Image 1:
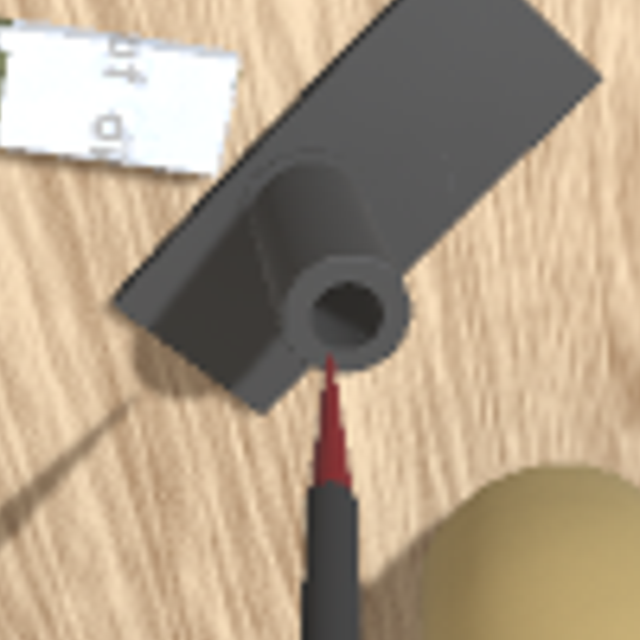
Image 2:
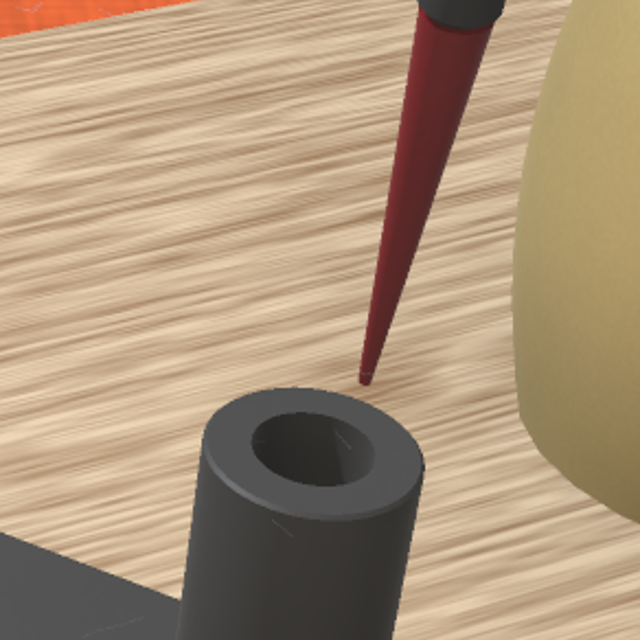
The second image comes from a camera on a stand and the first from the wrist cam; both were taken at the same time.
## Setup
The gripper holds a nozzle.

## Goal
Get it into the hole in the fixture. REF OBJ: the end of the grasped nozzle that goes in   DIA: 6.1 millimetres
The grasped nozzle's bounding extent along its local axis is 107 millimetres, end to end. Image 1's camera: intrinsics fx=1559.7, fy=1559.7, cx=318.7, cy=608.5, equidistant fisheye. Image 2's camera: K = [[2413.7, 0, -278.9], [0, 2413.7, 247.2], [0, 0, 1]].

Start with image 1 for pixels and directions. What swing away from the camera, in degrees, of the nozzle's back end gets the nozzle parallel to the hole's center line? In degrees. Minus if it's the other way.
4
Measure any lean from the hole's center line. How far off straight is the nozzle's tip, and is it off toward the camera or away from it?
4°, away from the camera
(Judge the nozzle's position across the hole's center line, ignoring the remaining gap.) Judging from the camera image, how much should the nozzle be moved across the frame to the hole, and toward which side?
5 mm toward the right
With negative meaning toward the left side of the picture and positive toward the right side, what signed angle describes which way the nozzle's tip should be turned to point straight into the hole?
-8°
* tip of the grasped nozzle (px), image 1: (329, 358)
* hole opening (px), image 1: (347, 316)
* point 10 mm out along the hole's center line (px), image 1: (357, 344)
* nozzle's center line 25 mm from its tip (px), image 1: (330, 437)
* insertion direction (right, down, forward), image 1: [-0.15, -0.59, 0.80]
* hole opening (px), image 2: (313, 448)
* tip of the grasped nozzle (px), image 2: (364, 381)
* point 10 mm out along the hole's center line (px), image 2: (327, 364)
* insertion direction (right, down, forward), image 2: [0.00, 0.84, 0.54]
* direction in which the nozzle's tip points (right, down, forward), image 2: [0.00, 0.75, 0.66]
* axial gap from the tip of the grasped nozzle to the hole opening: 11 mm
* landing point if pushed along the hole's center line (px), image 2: (348, 474)
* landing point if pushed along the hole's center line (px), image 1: (319, 327)
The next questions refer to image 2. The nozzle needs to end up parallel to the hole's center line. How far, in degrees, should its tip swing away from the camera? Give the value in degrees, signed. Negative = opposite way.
-8
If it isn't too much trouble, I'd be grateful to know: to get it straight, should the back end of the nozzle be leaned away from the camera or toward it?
Away
